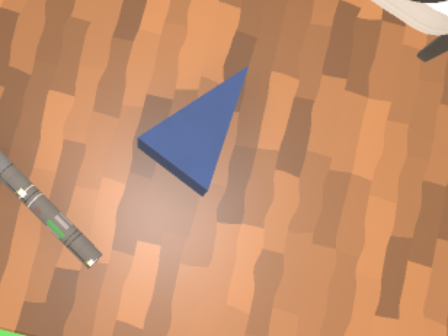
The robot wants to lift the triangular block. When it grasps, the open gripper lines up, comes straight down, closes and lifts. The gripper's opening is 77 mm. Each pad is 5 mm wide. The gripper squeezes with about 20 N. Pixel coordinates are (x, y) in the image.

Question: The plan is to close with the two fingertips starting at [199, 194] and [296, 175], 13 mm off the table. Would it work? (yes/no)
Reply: no
